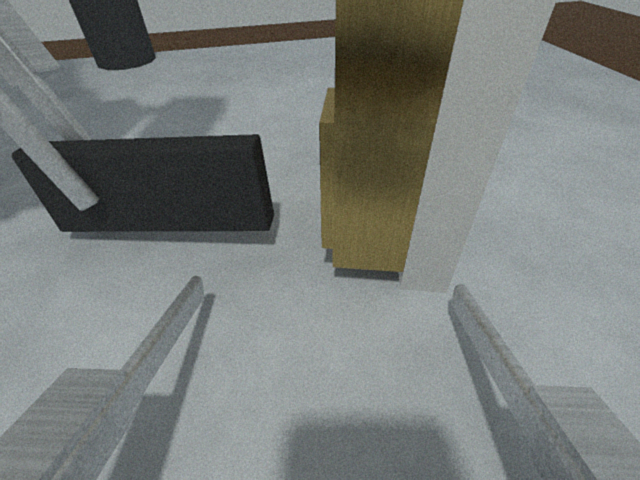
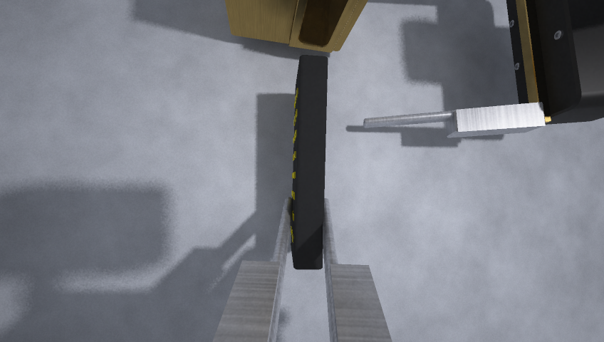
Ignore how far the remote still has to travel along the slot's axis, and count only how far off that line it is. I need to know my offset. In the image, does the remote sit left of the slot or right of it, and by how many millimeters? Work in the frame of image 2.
Left of it, 6 mm
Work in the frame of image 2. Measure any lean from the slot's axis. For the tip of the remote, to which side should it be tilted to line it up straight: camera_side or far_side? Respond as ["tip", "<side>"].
["tip", "far_side"]
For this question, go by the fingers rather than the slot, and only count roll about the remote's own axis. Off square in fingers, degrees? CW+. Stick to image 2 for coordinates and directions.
+6°
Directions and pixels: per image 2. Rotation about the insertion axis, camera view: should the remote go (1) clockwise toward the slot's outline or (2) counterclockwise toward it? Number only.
1
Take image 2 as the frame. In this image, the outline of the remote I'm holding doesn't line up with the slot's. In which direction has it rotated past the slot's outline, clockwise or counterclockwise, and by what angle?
Counterclockwise, 5°.
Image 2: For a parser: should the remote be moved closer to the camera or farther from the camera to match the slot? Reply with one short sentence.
It should be moved closer to the camera.
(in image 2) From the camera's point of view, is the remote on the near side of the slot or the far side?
The far side.
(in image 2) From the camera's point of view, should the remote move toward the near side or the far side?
Toward the near side.
